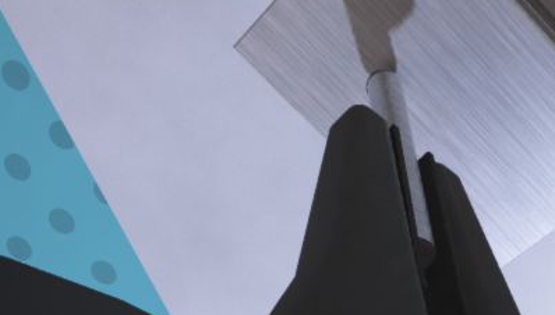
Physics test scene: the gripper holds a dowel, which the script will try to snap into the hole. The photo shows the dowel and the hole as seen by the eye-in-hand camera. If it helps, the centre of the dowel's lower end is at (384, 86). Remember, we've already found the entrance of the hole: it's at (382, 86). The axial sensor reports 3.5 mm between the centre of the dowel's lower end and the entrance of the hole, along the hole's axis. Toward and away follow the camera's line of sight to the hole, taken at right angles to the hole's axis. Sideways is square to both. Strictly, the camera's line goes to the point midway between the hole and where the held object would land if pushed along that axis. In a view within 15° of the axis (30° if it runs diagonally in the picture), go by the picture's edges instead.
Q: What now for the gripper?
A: Swing the dowel's tail end 17.8° to the left and 5.4° toward the viewer, pivoting on its tip. Move the dowel 1 mm away from the viewer. Then guide it straight in.
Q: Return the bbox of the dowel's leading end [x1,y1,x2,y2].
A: [367, 71, 401, 101]
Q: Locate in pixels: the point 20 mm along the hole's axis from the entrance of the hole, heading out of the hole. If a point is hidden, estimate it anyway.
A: (362, 121)
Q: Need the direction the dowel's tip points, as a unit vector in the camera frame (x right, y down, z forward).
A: [-0.04, -0.62, 0.79]
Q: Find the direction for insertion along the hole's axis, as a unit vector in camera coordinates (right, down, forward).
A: [0.19, -0.42, 0.89]
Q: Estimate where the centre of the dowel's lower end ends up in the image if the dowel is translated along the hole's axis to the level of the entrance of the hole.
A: (387, 81)
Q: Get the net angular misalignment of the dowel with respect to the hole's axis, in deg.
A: 18.6
